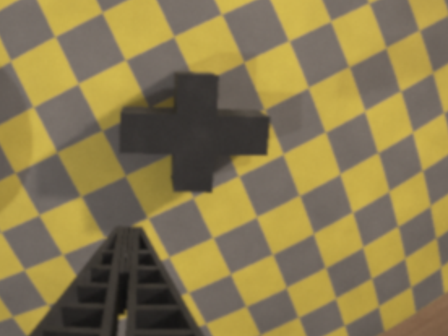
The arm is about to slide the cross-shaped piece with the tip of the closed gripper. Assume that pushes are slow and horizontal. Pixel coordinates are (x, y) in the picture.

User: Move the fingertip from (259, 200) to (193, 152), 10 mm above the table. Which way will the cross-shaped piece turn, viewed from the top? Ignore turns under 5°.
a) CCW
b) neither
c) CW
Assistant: c

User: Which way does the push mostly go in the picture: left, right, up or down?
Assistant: left
